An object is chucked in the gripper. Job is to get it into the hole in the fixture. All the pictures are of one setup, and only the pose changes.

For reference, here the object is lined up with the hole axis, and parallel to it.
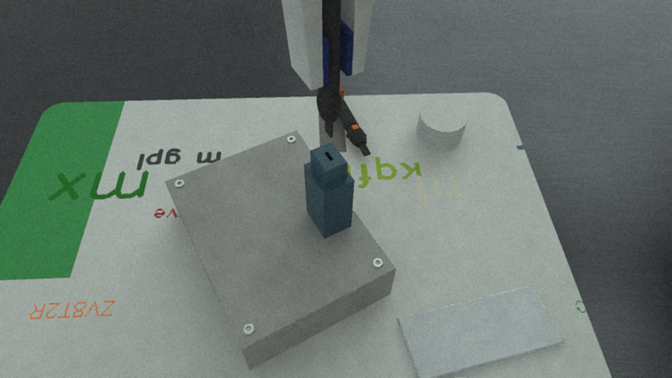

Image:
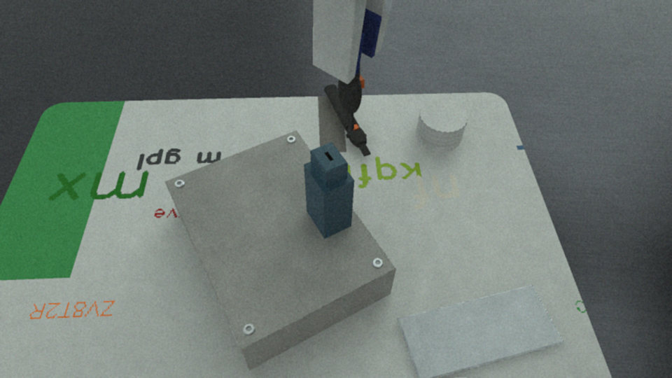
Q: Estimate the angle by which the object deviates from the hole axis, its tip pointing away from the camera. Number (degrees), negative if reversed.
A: -4.5
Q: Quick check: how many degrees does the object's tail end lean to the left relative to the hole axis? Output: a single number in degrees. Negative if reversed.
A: 2.8
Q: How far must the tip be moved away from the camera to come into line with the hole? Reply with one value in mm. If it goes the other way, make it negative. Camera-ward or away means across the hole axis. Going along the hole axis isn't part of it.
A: -3.8
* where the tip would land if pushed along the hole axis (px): (349, 149)

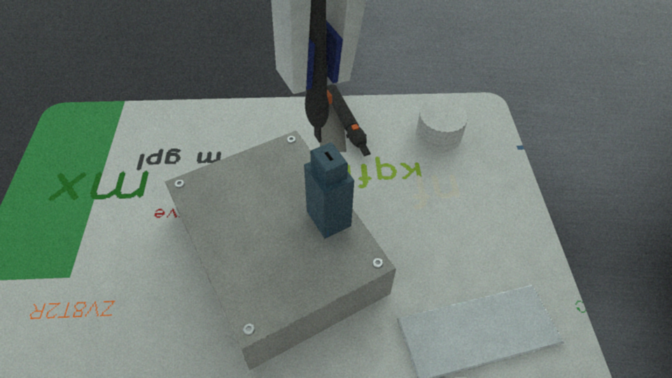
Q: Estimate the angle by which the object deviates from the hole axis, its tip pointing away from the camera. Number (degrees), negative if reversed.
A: 0.0
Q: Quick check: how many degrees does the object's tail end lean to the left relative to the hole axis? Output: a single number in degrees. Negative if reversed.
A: 0.0
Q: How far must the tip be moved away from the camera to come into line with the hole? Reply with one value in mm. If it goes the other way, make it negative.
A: 0.9
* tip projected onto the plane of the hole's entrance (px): (318, 158)

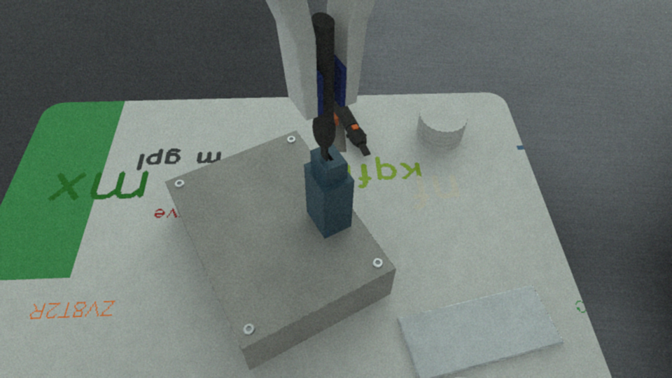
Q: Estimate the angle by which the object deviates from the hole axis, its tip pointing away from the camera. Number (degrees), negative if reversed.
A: 0.0
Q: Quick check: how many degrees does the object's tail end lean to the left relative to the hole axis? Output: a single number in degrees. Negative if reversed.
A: 0.0
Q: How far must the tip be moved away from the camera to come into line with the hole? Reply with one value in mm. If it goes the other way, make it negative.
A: 0.9
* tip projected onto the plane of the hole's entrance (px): (324, 158)

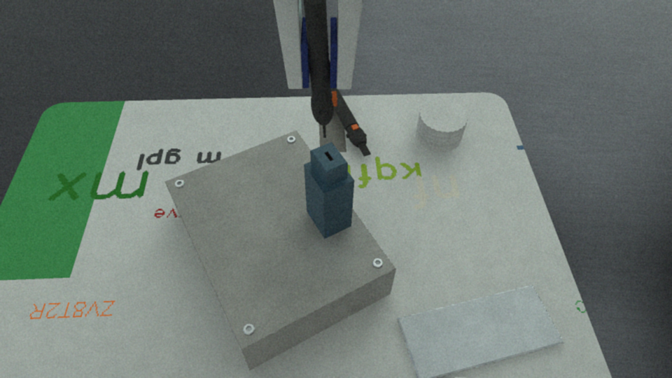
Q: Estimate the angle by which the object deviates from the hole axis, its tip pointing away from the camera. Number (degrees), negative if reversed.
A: 6.8
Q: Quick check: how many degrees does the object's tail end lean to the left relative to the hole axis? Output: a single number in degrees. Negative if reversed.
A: 2.3
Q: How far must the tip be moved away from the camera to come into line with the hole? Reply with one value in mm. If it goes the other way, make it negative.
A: -0.2
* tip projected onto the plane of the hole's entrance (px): (325, 155)

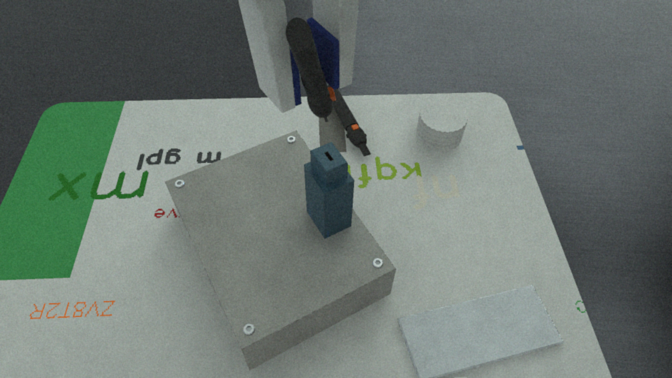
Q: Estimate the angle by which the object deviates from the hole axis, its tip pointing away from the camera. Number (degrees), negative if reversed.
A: 27.7
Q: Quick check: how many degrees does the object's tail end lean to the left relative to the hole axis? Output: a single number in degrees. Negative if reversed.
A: 5.6
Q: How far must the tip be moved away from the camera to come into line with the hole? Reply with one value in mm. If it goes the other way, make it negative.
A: 0.4
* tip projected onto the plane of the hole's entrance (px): (325, 157)

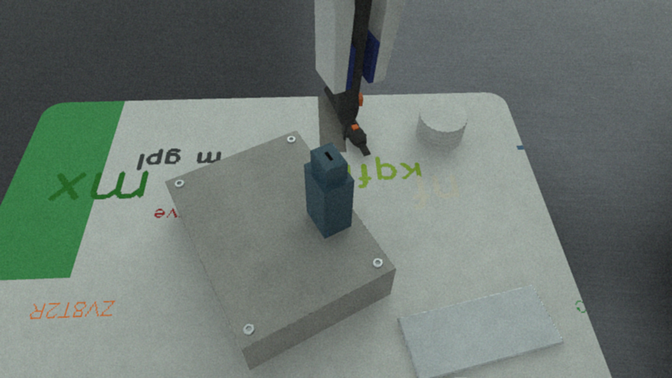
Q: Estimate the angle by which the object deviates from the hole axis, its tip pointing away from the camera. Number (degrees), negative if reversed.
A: 0.1
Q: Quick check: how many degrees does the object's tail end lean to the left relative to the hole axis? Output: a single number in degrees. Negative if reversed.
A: -3.7
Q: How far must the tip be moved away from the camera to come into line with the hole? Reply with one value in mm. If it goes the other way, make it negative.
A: -4.8
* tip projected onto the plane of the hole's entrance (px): (343, 147)

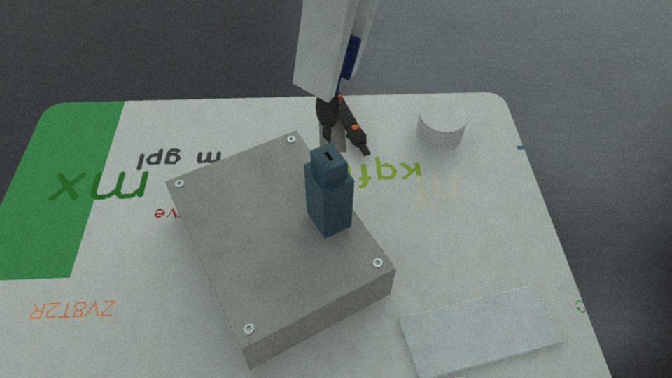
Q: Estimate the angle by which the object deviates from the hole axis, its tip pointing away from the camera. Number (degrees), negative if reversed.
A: -0.9
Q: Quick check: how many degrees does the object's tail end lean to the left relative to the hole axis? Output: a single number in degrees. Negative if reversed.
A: -1.5
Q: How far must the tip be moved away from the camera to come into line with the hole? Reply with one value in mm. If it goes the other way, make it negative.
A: -3.6
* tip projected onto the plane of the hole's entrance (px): (326, 149)
